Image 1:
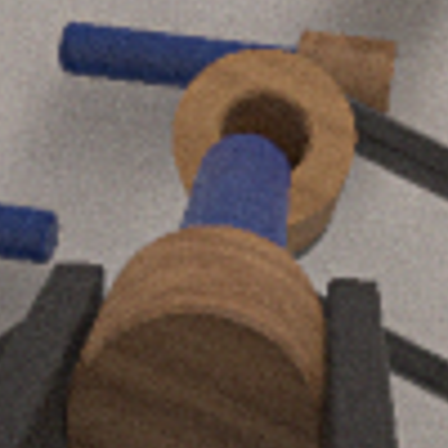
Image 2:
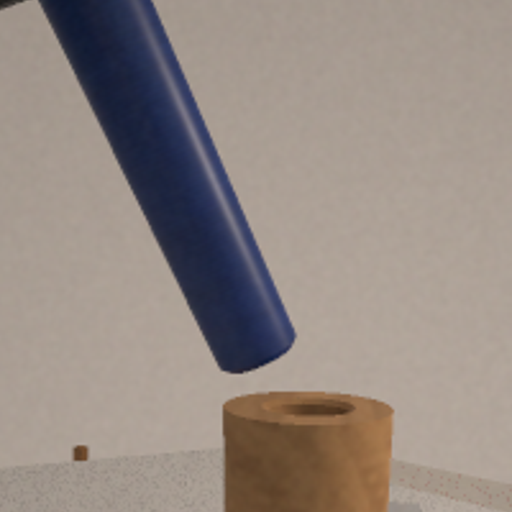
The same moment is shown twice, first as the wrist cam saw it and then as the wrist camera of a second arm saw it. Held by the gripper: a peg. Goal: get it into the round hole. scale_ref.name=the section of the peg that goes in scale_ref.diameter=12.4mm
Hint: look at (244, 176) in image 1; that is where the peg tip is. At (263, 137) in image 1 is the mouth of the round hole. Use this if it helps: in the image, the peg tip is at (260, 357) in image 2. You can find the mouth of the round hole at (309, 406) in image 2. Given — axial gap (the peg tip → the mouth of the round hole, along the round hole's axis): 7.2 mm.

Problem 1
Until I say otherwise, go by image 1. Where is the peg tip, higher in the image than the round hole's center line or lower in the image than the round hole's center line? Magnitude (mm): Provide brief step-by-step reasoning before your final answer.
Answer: Leading end at (244, 176), round hole at (263, 137)
Gap along the axis ≈ 7.2 mm
Pushed straight in, it lands at (245, 185)
Its miss has a component of 48.2 px toward the bottom of the picture
Scale that way ≈ 7.05 px/mm
Offset = 48.2 / 7.05 = 6.8 mm
=> lower, 6.8 mm
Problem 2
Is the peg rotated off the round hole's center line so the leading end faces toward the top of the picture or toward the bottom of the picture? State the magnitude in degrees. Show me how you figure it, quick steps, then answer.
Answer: Leading end at (244, 176)
50 mm back along its center line: (217, 313)
If it were straight, that would be at (237, 88)
The difference has a component of 217.2 px toward the bottom of the picture
At about 10.12 px/mm, that's 217.2 / 10.12 = 21.5 mm
Its back end leans asin(21.5 / 50) = 25° that way, so its leading end points toward the top of the picture
=> up, 25°
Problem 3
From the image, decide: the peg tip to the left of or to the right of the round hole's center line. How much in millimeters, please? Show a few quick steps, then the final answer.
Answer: Leading end at (244, 176), round hole at (263, 137)
Gap along the axis ≈ 7.2 mm
Pushed straight in, it lands at (245, 185)
Its miss has a component of 18.0 px left
Scale that way ≈ 7.17 px/mm
Offset = 18.0 / 7.17 = 2.5 mm
=> left, 2.5 mm
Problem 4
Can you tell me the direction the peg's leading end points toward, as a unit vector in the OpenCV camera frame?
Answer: [0.00, -0.27, 0.96]
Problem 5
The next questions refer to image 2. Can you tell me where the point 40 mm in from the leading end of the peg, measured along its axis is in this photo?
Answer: (125, 65)
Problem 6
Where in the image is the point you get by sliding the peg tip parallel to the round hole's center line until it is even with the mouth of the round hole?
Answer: (260, 405)
